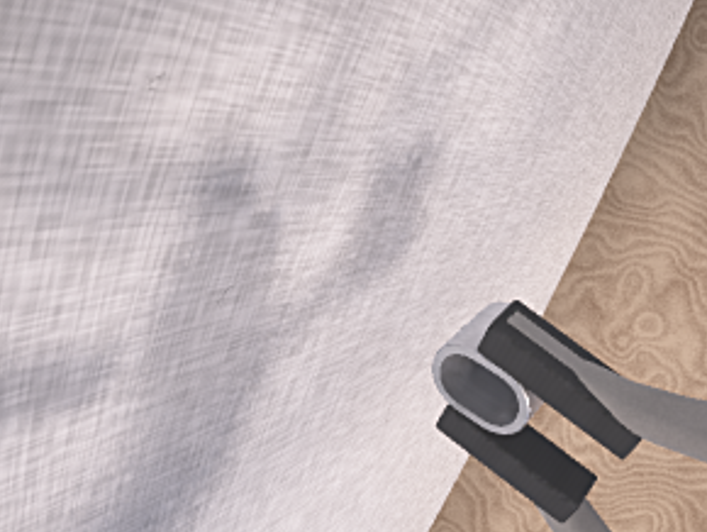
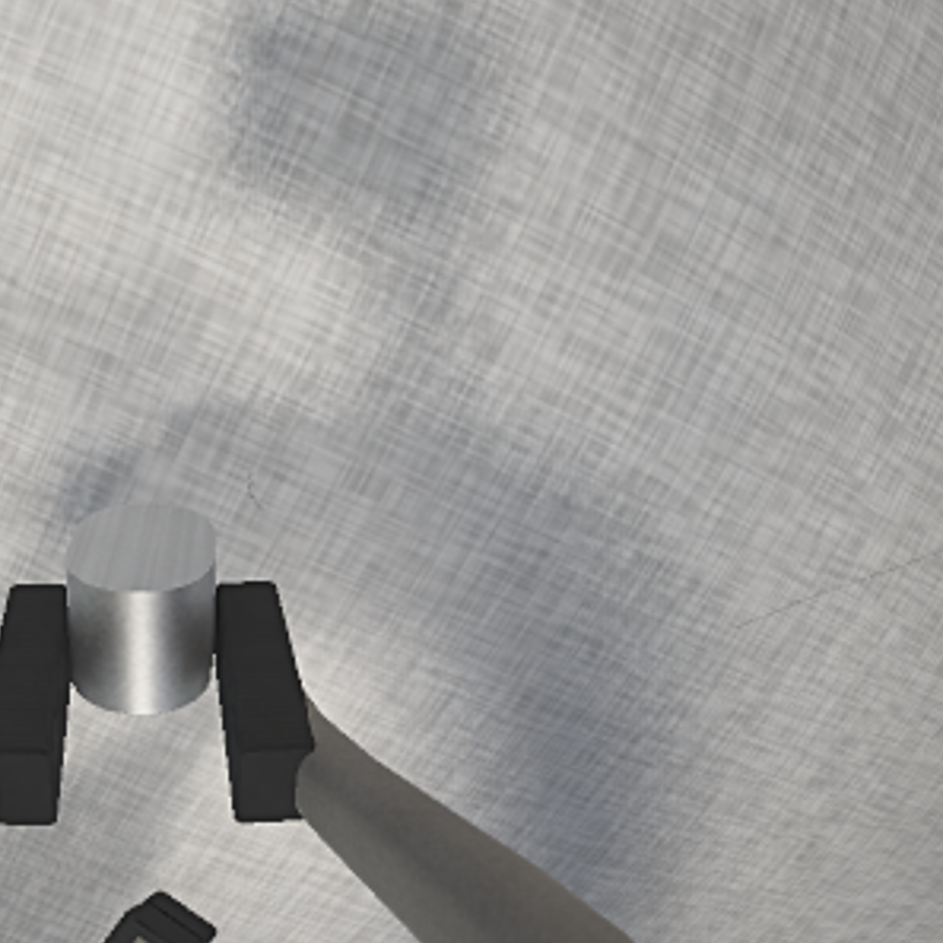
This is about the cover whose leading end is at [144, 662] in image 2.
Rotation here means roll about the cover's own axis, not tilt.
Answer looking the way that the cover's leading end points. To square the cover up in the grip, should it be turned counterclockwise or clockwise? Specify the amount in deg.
counterclockwise, 7.0°
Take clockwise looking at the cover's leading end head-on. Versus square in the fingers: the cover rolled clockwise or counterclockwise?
counterclockwise
